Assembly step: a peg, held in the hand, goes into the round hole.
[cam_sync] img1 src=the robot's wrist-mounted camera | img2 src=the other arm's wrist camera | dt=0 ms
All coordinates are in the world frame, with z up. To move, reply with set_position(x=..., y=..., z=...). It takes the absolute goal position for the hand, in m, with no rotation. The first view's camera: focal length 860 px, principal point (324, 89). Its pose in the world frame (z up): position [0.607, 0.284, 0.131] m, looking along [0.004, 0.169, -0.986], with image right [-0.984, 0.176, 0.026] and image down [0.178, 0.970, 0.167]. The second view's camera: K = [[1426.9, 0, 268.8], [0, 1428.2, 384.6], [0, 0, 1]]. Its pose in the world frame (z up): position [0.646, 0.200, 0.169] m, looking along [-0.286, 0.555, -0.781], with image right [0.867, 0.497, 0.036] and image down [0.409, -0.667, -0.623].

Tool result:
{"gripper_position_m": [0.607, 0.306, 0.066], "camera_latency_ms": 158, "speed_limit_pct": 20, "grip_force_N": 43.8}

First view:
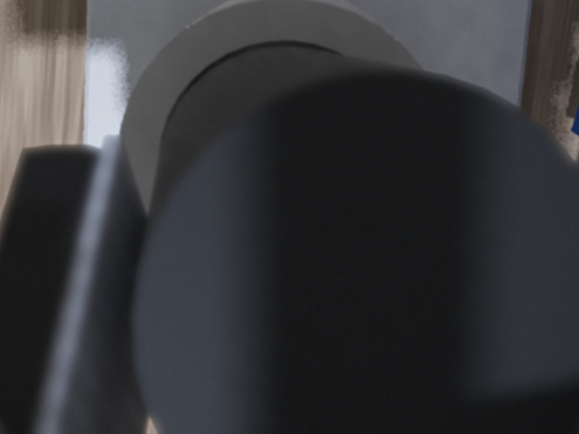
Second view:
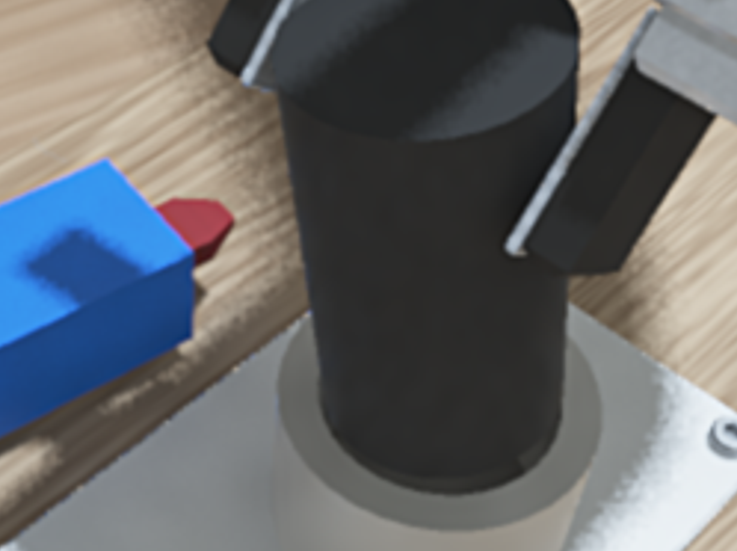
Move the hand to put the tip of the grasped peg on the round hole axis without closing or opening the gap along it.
set_position(x=0.607, y=0.306, z=0.066)
